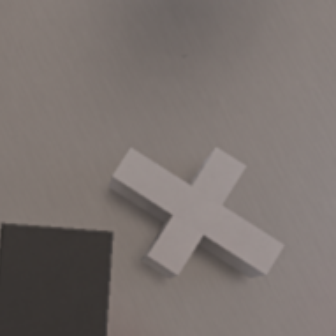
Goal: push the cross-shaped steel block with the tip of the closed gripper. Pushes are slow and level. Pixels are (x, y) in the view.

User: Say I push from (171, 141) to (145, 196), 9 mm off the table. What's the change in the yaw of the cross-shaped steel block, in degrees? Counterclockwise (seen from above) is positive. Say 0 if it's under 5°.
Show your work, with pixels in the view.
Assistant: In the view, it goes mostly down.
The center of mass is at (192, 214).
The push's line passes left of the center of mass.
Pushing down, left of the center of mass, turns it counterclockwise.
Answer: 28
